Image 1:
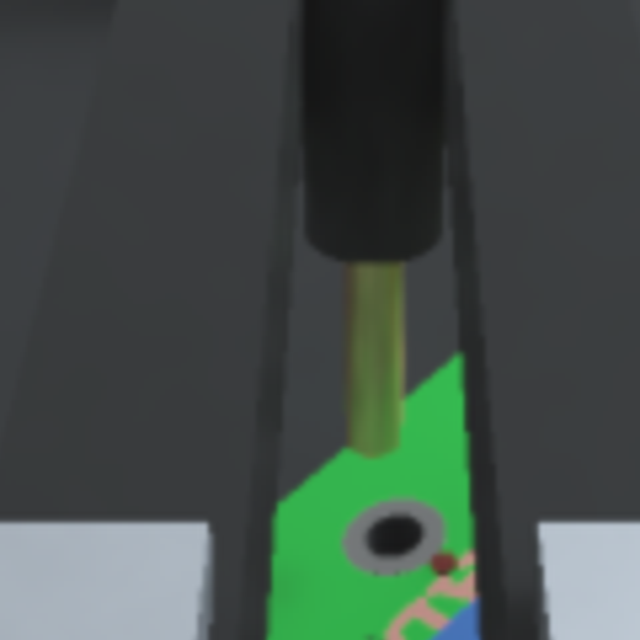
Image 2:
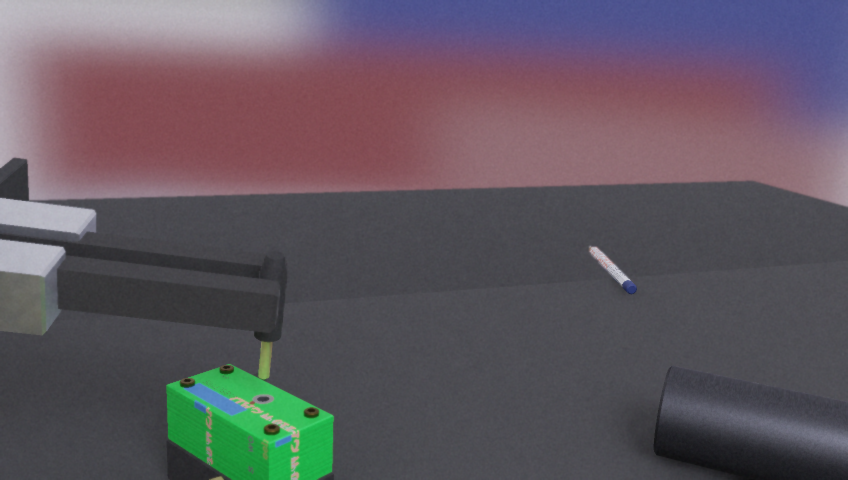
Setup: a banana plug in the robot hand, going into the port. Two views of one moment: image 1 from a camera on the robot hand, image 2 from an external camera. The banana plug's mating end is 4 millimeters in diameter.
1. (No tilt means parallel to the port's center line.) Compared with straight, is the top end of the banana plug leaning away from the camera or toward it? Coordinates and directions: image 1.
Away
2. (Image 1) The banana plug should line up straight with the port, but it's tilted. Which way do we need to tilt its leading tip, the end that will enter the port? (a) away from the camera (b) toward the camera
a
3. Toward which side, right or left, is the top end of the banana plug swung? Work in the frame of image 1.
right
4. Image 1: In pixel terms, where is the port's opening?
[394, 536]
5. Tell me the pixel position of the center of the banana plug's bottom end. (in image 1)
[373, 446]
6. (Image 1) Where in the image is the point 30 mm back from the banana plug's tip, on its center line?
[373, 70]
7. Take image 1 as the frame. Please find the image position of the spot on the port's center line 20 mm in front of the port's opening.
[347, 325]
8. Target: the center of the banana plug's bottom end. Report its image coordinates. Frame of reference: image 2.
[263, 377]
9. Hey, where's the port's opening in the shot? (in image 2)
[263, 399]
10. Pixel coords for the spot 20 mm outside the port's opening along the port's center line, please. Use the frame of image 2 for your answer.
[263, 348]
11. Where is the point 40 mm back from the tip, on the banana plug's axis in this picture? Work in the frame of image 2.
[272, 280]
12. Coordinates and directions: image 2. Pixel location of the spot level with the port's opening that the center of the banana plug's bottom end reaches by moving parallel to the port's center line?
[263, 399]
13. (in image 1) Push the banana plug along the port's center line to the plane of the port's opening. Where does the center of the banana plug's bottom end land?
[393, 535]
